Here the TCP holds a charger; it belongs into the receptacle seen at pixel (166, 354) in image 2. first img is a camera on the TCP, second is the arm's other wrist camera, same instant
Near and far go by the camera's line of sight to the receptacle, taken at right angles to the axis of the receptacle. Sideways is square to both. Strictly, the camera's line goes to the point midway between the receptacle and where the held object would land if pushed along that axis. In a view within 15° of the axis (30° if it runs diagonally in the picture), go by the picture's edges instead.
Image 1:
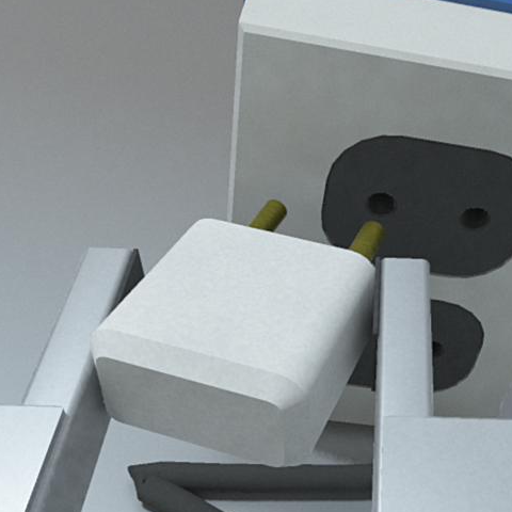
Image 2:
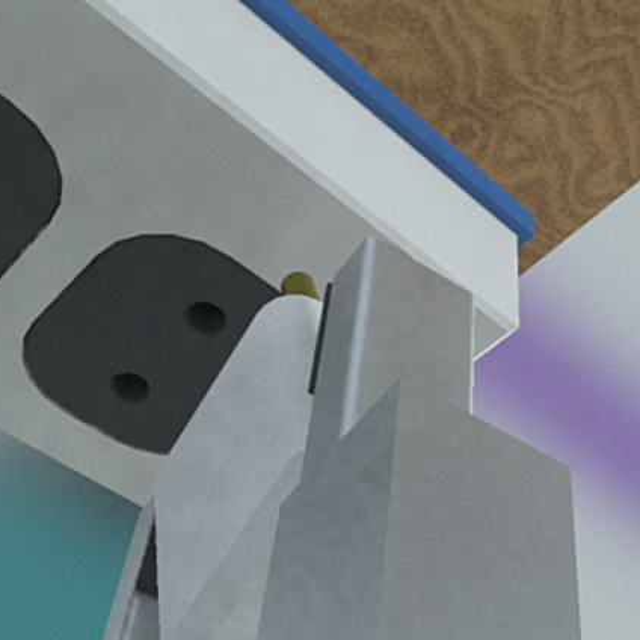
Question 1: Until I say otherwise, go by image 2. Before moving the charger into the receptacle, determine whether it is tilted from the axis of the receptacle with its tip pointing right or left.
Left

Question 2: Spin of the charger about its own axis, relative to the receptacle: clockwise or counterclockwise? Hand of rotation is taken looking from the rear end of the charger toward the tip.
Counterclockwise

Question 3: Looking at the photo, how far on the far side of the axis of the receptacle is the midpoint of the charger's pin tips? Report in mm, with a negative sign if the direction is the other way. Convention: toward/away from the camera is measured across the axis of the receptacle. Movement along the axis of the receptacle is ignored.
-17

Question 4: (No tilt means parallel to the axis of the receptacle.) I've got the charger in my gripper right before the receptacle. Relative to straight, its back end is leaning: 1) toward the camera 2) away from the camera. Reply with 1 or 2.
1

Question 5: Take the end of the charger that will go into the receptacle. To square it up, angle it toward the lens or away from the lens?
Toward the lens
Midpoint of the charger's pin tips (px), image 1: [325, 219]
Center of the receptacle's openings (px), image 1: [428, 212]
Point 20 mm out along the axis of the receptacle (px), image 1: [430, 282]
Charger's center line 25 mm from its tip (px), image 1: [268, 300]
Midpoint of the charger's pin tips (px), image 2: [260, 342]
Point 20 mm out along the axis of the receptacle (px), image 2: [135, 454]
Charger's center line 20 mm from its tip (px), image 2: [277, 427]
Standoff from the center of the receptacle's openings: 11 mm
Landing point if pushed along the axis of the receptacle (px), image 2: [272, 290]
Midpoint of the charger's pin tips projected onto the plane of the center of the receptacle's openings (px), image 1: [329, 182]

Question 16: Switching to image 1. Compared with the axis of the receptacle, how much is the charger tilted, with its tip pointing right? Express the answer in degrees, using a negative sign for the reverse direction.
+17.0
